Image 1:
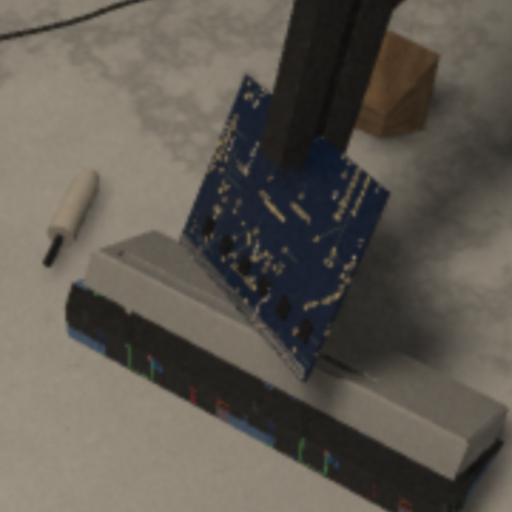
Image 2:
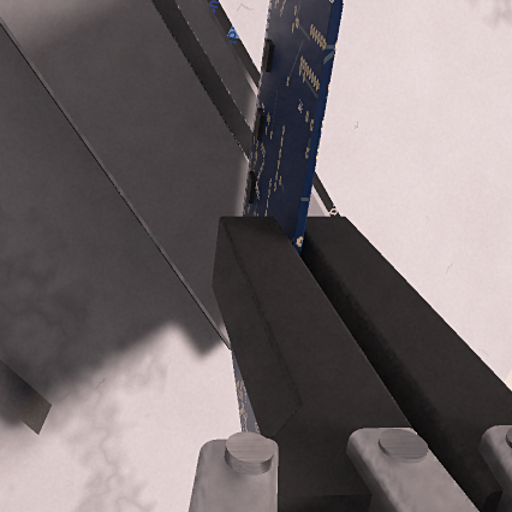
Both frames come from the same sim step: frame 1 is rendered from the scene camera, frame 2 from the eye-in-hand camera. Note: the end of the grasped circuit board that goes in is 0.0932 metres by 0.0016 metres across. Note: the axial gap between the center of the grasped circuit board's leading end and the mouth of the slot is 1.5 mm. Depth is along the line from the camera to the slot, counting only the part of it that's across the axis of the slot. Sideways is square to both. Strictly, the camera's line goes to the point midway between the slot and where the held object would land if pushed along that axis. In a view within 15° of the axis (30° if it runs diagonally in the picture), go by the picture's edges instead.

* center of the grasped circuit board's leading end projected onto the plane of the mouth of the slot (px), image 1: (235, 311)
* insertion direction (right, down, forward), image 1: [-0.28, 0.89, 0.36]
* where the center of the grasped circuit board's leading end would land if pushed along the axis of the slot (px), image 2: (252, 150)
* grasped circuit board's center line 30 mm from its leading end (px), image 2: (268, 203)
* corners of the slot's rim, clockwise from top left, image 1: (117, 253), (124, 251), (377, 380), (372, 384)
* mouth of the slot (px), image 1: (242, 315)
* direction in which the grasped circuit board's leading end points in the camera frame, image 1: [-0.35, 0.88, 0.32]
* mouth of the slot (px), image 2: (247, 141)
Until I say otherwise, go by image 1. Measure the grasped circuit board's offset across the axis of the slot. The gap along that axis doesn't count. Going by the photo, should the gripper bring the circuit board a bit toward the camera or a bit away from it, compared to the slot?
A bit toward the camera, 1 mm.
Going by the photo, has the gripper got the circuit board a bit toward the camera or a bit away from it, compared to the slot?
A bit away from the camera, 1 mm.
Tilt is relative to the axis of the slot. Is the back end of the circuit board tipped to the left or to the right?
right
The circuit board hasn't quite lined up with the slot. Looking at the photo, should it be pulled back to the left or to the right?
It should be pulled back to the right.
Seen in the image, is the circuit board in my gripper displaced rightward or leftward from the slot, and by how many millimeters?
Leftward, 2 mm
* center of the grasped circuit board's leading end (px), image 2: (253, 152)
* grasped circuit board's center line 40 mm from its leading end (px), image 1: (284, 194)
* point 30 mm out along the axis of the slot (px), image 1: (271, 229)
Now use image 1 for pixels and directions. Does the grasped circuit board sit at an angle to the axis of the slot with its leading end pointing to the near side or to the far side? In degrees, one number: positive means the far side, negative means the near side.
-2.8
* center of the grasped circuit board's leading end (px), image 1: (237, 307)
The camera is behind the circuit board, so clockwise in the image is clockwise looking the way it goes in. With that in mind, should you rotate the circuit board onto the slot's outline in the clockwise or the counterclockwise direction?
Rotate it in the counterclockwise direction.
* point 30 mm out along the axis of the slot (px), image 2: (273, 189)
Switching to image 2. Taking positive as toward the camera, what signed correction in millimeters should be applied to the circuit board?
+3 mm
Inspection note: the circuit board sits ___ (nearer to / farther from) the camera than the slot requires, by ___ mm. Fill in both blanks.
Farther from, 3 mm
